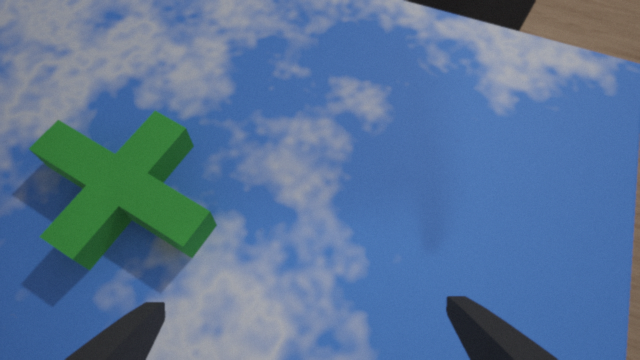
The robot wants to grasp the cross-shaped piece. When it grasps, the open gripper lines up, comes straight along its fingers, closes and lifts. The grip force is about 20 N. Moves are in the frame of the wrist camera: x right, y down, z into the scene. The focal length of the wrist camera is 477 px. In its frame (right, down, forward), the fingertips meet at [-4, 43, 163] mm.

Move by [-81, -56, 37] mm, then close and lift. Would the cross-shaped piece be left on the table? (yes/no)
yes

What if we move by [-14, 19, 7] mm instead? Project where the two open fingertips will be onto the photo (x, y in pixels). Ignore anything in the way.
[131, 357] and [401, 351]

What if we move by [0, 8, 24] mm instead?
[185, 313] and [430, 308]

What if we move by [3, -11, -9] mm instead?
[166, 283] and [463, 277]

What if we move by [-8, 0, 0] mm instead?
[141, 309] and [423, 304]

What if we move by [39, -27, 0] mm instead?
[281, 229] and [560, 225]
